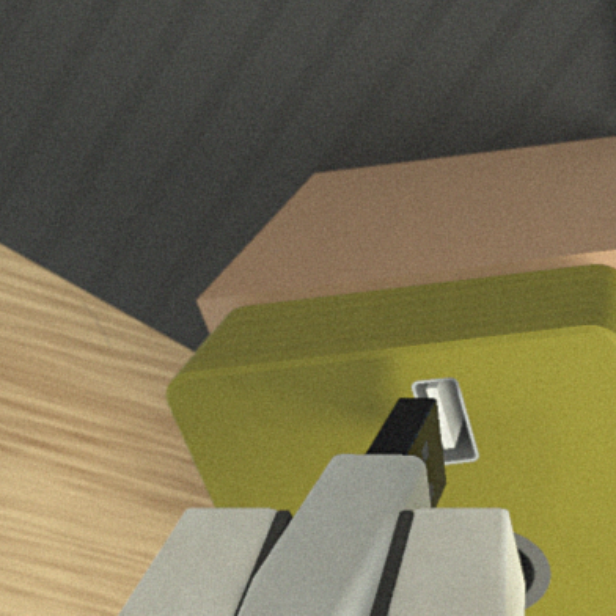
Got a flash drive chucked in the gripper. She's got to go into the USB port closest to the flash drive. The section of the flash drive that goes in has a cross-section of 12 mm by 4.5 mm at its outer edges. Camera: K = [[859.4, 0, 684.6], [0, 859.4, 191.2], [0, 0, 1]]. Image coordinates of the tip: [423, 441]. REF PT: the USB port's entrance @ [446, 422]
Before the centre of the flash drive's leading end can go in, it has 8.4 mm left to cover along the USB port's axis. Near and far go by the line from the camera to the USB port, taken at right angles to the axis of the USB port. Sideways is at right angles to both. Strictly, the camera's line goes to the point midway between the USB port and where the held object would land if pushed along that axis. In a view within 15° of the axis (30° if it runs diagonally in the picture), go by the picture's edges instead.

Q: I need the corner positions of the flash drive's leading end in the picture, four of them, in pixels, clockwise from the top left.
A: [398, 396], [437, 396], [447, 484], [409, 483]
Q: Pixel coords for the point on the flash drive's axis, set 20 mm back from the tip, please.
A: [357, 570]
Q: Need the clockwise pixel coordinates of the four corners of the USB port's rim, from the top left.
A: [413, 384], [454, 379], [476, 458], [438, 462]
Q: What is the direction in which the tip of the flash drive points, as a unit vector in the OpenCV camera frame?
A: [0.03, -0.34, 0.94]
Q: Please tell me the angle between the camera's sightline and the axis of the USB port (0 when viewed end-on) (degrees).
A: 41 degrees
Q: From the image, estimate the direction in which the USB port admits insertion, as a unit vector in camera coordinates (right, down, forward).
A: [-0.03, -0.41, 0.91]
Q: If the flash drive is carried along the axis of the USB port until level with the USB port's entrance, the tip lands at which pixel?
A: [440, 395]
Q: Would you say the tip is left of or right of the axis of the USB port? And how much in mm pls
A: Left, 2 mm
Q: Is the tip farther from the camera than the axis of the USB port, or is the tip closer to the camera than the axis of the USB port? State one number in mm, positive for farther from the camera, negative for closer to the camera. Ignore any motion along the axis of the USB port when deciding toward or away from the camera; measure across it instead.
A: -4
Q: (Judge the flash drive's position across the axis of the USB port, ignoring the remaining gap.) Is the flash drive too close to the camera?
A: Yes.
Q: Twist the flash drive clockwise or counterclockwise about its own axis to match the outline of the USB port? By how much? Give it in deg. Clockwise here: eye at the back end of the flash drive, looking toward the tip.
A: Counterclockwise, 7 degrees
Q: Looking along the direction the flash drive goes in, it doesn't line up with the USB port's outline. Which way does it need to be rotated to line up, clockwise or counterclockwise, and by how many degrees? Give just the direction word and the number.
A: counterclockwise 7
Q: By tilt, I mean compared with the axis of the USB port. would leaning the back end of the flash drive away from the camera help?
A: yes
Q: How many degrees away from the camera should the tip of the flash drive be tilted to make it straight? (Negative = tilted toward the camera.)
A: -3°
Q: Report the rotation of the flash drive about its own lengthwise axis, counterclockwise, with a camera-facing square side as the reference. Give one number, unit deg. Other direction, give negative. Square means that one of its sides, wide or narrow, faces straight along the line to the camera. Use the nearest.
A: 28
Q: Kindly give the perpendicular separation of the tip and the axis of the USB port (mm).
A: 4 mm
